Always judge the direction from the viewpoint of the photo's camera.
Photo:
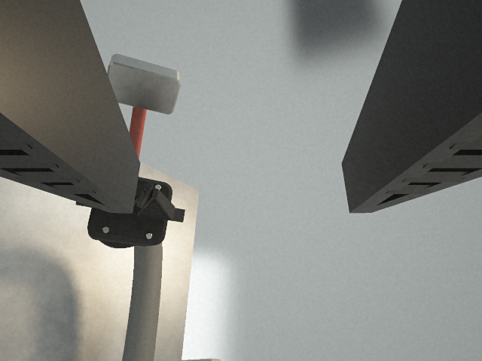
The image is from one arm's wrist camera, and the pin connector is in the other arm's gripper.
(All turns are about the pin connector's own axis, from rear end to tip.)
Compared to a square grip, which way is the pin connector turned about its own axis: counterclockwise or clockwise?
clockwise

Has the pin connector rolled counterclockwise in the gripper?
no
